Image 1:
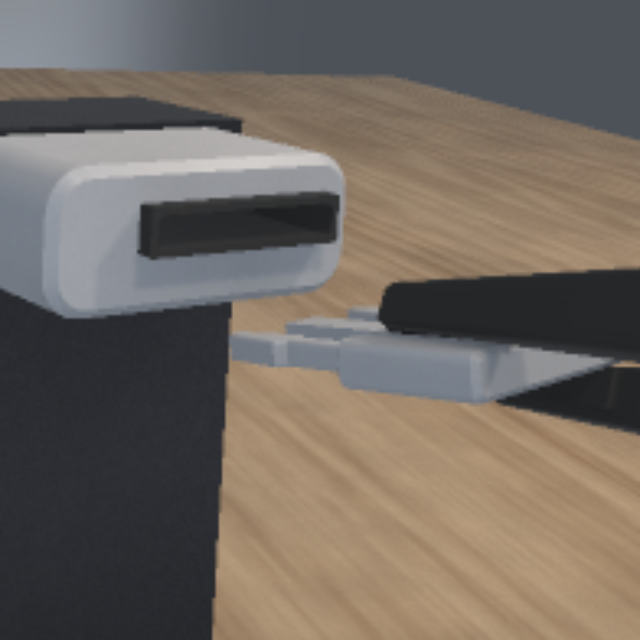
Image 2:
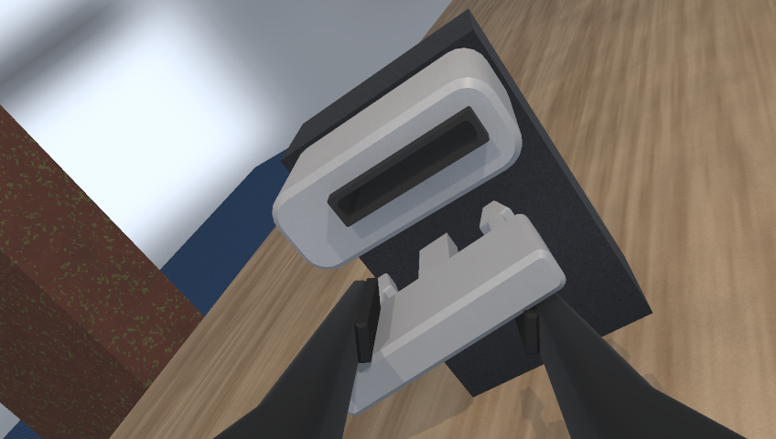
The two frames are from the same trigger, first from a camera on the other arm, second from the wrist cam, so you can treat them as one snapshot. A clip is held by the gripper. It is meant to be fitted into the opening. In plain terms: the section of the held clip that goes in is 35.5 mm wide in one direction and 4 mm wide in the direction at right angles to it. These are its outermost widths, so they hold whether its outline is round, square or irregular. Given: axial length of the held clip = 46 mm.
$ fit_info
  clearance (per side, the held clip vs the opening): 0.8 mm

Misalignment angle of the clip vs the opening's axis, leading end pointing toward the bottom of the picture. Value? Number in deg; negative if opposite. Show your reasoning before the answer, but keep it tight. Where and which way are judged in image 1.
Leading end at (298, 332)
30 mm back along its center line: (459, 347)
If it were straight, that would be at (440, 386)
The difference has a component of 43.0 px toward the top of the picture
At about 7.0 px/mm, that's 43.0 / 7.0 = 6.1 mm
Its rear end leans asin(6.1 / 30) = 12° that way, so its leading end points toward the bottom of the picture
Answer: 12
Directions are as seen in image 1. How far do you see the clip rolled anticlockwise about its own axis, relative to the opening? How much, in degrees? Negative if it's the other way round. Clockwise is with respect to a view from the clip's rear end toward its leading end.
1
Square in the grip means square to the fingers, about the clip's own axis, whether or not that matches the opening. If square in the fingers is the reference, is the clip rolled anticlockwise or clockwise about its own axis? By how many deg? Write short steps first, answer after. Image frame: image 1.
Across its leading end, its midline runs from (297, 319) to (299, 345)
Square in the fingers, that would run from (301, 320) to (294, 344)
So it's rolled about 31° anticlockwise
Answer: Anticlockwise, 31°
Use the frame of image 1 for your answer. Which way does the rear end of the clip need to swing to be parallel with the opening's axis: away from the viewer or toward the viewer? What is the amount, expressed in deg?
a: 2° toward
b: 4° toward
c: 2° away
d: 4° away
b
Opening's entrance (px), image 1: (248, 225)
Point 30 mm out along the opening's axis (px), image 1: (378, 265)
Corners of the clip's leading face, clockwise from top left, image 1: (228, 334), (360, 306), (362, 330), (230, 360)
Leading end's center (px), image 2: (438, 248)
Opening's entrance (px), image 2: (405, 171)
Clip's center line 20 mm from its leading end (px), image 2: (440, 279)
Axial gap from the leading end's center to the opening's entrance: 13.9 mm
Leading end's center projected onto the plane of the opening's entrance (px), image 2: (438, 219)
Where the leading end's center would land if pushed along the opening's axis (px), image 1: (241, 310)
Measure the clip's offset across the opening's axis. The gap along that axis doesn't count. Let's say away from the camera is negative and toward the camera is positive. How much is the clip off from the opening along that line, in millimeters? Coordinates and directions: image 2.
-11.6 mm
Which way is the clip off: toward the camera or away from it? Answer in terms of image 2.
Away from the camera, 11.6 mm.
